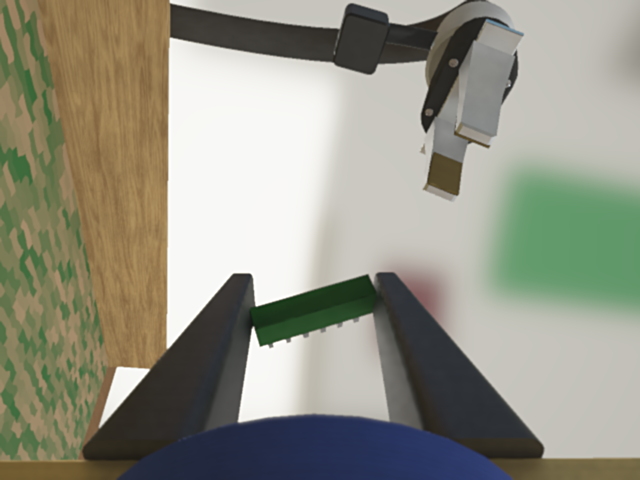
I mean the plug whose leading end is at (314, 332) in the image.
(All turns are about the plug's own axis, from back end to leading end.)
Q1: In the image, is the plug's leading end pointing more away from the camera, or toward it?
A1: away

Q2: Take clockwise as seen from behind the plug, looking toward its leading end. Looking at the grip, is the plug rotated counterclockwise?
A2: yes

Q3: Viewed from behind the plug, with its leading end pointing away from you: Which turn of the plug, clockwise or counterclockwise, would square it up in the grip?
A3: clockwise
